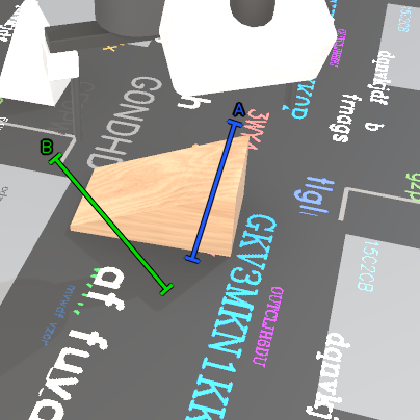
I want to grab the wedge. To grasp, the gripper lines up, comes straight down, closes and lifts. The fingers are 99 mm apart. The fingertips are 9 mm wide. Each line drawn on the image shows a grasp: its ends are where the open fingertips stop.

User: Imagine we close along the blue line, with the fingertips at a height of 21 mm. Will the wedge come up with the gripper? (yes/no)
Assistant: yes
